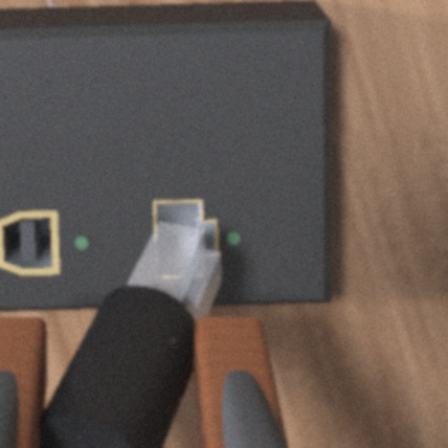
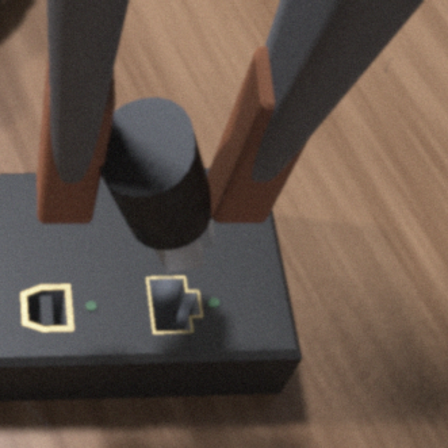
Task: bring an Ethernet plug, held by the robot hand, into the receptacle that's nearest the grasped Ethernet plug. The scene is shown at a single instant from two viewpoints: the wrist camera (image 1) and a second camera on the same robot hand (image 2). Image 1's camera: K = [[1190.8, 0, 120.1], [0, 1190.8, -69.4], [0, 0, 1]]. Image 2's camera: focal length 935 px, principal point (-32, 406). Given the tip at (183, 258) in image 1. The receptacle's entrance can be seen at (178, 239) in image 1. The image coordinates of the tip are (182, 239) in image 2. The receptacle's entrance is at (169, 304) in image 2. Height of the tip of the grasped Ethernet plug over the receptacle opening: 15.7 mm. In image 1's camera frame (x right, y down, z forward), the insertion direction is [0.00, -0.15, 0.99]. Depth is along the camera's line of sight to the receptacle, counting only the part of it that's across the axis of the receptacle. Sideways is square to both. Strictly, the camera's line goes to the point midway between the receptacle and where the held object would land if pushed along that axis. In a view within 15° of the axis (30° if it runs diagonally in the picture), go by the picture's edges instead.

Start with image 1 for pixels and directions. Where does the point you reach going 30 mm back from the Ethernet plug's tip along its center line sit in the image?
(111, 413)
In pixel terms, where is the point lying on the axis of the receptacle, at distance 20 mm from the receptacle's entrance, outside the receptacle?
(185, 297)
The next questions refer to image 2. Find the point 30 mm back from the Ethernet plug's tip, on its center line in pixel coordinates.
(154, 170)
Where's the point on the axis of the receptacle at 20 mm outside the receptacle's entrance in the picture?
(190, 242)
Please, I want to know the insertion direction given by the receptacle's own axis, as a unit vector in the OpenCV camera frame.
[0.02, 0.43, 0.90]
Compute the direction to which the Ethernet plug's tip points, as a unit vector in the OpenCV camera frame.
[0.35, 0.17, 0.92]
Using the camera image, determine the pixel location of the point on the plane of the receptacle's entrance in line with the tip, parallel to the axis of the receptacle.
(167, 287)
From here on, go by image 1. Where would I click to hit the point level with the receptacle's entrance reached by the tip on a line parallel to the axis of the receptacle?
(178, 215)
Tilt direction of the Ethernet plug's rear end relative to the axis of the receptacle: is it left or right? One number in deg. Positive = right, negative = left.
-21
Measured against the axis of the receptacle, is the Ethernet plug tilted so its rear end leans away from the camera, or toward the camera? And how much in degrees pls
Away, 12 degrees
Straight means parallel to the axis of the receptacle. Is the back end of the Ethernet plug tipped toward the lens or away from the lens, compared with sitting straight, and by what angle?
Away from the lens, 12°
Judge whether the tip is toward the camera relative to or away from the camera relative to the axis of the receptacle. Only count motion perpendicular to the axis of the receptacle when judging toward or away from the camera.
Toward
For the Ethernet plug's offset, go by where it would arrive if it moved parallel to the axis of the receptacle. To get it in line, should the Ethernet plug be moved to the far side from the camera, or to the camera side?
To the far side from the camera, 3.8 mm.
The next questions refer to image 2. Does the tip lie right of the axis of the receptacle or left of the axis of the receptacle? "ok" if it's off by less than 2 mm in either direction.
ok
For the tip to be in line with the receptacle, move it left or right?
Right
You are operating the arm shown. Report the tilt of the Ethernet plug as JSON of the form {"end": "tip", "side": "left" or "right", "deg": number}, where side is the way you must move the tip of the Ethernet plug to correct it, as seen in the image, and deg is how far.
{"end": "tip", "side": "left", "deg": 13}
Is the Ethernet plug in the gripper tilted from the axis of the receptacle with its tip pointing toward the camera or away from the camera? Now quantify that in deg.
Away, 21 degrees
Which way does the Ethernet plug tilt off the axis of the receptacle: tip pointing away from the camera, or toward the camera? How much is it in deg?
Away, 21 degrees
